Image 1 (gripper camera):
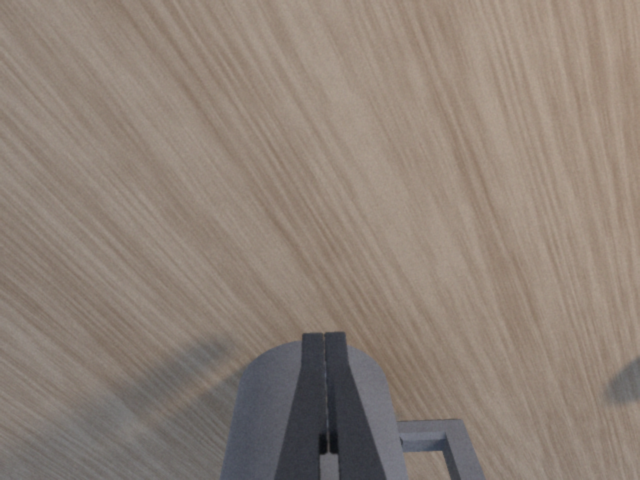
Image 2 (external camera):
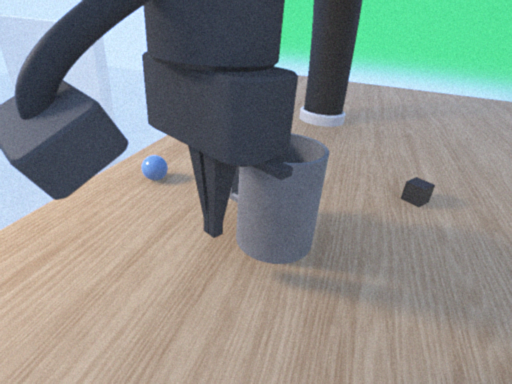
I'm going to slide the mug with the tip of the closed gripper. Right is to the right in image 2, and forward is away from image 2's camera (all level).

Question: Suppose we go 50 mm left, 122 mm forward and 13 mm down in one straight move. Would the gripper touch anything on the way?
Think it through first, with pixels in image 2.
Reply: Path of the gripper's tip: [213, 232] to [180, 173]
Height above the table: 36 mm to 23 mm
Nothing is in the way.
Answer: No.
